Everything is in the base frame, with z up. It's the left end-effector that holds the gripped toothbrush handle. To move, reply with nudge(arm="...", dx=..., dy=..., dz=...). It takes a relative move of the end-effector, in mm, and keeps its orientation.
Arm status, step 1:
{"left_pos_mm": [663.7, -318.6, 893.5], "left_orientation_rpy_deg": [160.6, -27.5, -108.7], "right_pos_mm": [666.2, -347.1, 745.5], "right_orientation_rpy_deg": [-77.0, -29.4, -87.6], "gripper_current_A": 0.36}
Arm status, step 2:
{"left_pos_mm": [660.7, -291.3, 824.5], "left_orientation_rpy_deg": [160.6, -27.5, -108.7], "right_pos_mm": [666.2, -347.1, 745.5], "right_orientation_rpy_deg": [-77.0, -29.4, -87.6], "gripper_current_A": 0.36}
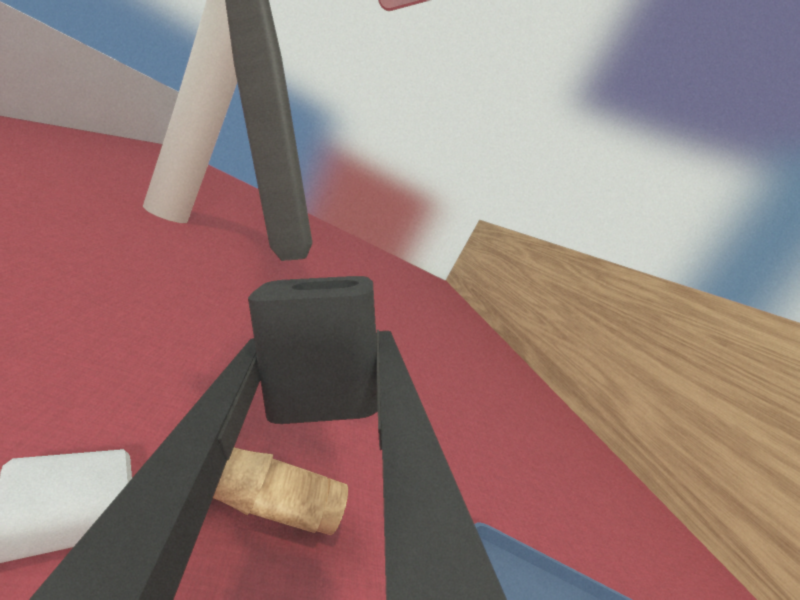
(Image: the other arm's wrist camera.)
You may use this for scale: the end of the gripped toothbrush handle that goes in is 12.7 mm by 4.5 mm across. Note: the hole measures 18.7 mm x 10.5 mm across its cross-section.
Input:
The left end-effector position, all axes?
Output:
[660.7, -291.3, 824.5]
